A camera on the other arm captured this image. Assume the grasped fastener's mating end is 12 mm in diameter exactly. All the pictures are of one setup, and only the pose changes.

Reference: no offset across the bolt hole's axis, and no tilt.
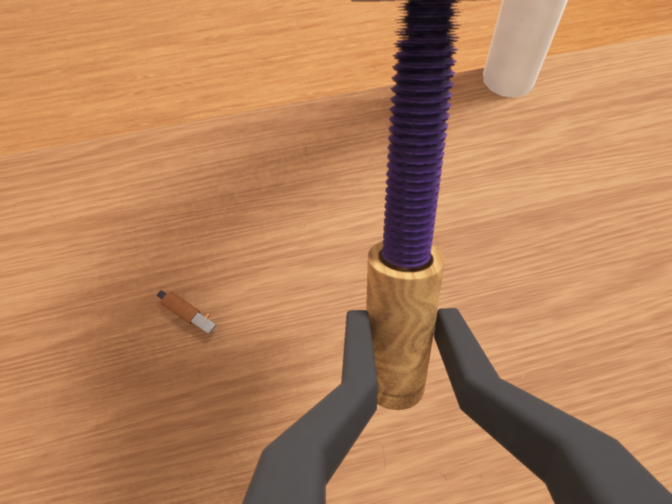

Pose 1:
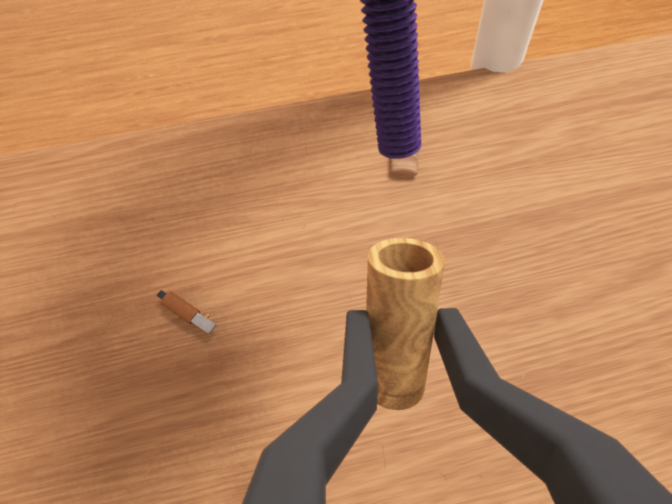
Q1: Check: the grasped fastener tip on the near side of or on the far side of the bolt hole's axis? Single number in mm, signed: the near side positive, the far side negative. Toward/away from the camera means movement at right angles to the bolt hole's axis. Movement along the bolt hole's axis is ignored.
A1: -24
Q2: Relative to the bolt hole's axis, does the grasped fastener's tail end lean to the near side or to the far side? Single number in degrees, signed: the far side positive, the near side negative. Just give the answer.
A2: -14
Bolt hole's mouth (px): (405, 256)

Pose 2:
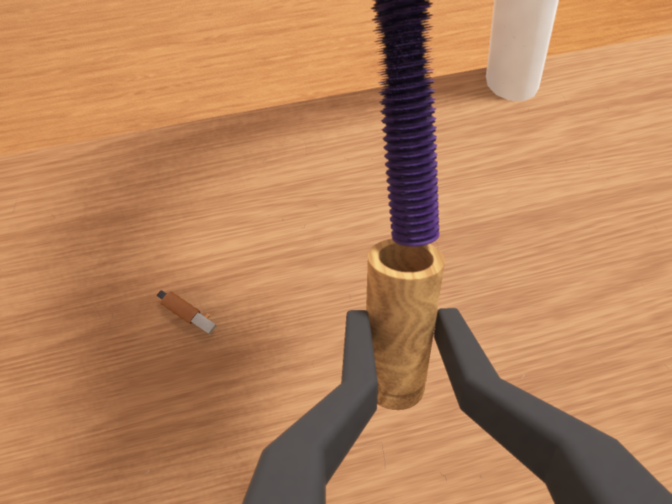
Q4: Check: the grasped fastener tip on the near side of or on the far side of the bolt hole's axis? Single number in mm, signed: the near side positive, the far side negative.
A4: -4
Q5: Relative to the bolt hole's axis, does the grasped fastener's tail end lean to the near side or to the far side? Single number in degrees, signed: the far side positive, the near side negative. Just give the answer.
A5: 5
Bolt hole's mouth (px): (405, 256)
